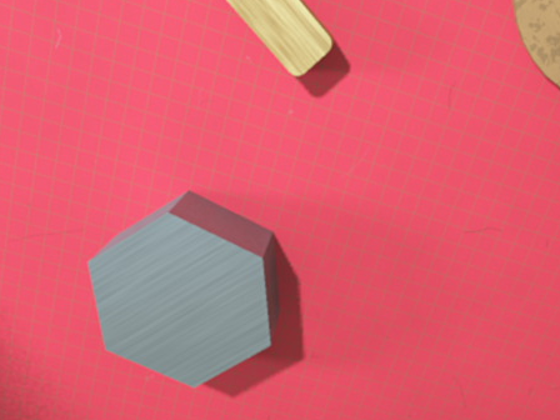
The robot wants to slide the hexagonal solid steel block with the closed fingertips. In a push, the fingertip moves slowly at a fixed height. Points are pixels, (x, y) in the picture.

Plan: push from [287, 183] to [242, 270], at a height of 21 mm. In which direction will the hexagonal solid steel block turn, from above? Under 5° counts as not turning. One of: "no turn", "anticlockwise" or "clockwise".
clockwise
